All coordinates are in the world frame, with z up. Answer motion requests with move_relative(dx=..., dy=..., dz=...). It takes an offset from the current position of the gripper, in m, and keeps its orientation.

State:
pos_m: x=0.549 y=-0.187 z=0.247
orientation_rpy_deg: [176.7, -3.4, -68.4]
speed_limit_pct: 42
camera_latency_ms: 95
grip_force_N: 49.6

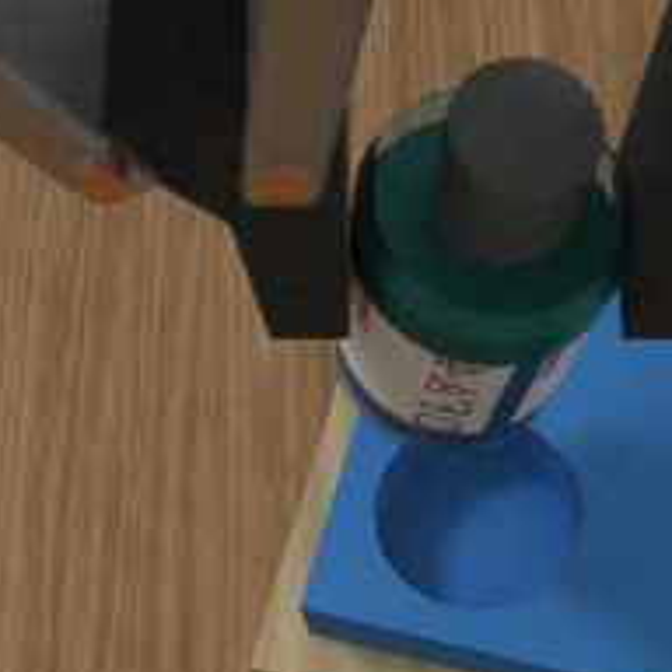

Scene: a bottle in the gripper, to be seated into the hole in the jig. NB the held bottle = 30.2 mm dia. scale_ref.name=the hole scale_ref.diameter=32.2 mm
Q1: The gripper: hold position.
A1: move_relative(dx=0.000, dy=0.000, dz=0.000)
